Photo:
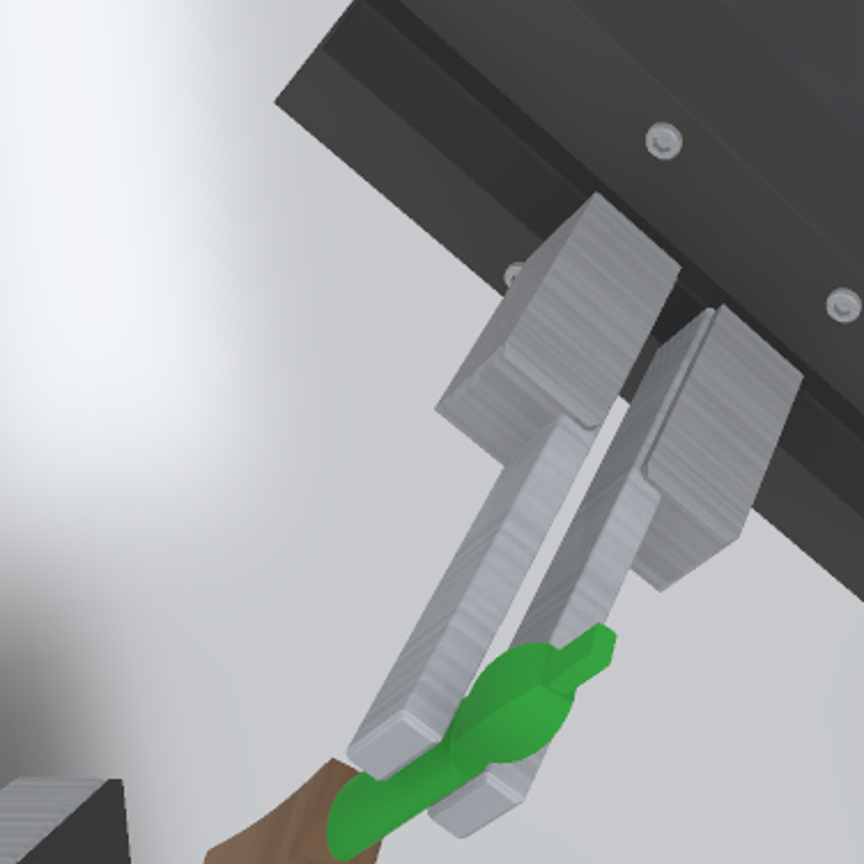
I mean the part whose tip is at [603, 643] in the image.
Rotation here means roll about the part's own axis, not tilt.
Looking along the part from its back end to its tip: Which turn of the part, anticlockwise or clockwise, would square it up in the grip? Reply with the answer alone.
Anticlockwise
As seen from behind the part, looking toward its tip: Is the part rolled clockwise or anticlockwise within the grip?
Clockwise
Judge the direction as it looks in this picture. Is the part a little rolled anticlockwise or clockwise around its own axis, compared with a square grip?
Anticlockwise
